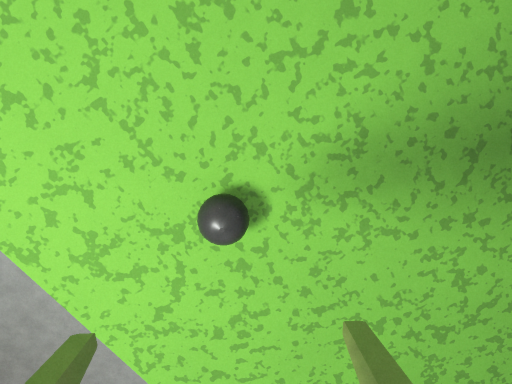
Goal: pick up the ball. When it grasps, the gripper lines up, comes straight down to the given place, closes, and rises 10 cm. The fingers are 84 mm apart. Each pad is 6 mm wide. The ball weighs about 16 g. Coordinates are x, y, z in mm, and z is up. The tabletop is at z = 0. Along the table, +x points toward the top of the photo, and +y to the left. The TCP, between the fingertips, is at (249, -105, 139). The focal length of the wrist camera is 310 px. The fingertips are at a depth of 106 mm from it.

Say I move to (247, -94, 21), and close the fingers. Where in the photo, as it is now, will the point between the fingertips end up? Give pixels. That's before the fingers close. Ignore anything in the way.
(217, 214)

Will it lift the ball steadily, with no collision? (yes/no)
yes
